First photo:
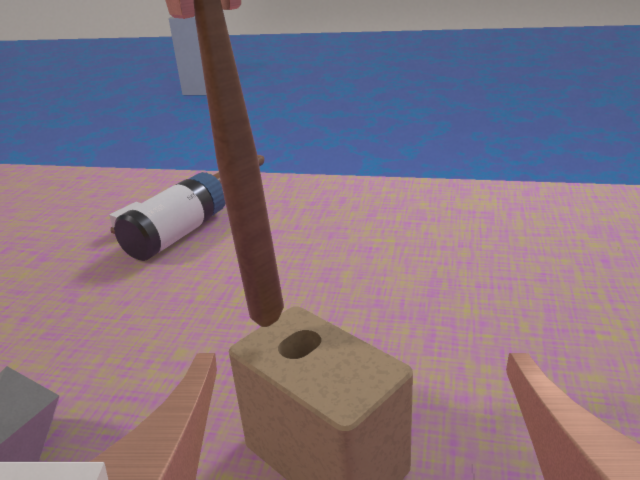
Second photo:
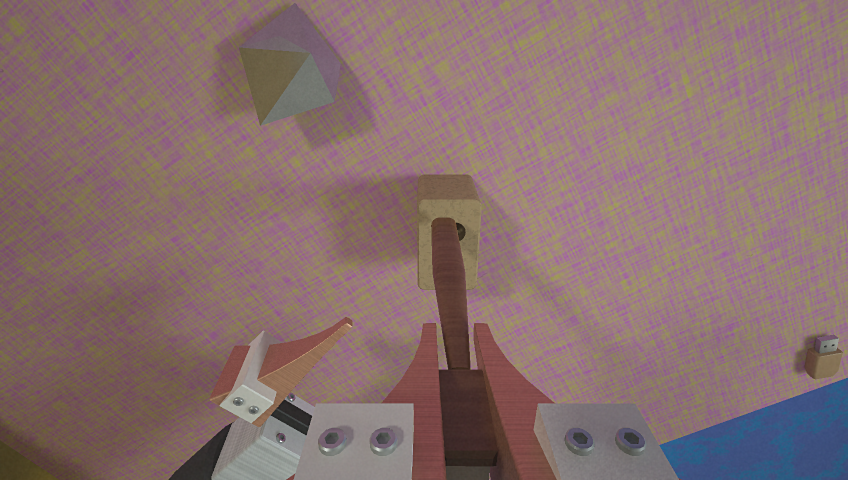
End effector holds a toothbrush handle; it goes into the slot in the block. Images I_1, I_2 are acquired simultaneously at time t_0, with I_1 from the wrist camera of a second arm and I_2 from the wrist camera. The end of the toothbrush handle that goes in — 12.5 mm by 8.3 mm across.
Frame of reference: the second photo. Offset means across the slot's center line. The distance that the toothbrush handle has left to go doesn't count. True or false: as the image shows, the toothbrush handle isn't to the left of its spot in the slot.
False
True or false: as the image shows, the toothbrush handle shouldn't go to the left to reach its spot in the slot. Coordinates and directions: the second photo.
True
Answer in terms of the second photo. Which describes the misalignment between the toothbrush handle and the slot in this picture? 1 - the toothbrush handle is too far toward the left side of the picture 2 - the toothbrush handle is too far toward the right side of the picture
1
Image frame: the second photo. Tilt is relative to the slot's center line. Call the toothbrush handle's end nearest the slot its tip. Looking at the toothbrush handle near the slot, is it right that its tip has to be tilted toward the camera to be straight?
Yes
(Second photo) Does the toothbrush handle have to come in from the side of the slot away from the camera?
No
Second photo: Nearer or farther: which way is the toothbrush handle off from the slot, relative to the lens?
Nearer
